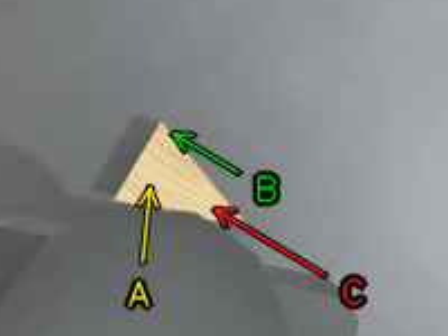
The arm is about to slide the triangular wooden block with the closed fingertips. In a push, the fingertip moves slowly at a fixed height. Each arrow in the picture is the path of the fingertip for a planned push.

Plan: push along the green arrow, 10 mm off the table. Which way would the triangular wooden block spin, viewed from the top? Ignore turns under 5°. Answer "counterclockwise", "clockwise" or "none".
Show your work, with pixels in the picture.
The push goes from (238, 172) to (173, 134).
In the picture, it goes mostly left.
The center of mass is at (175, 181).
The push's line passes above the center of mass.
Pushing left, above the center of mass, turns it counterclockwise.
Answer: counterclockwise
